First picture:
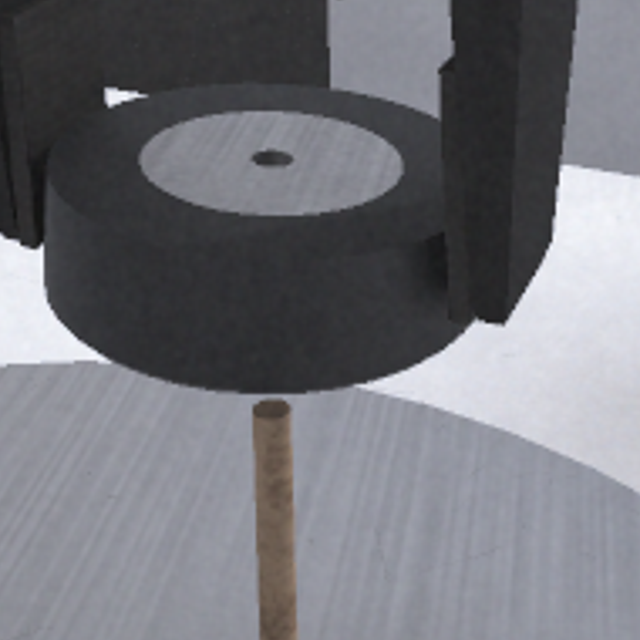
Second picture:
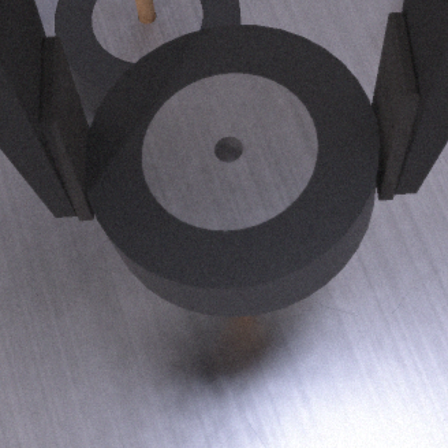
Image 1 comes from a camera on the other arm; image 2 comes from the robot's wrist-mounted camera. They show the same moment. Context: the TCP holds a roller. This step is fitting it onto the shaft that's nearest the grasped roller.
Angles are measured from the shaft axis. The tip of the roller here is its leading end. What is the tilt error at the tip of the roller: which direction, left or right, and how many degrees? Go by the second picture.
Right, 5°

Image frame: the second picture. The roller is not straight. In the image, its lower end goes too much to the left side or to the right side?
right
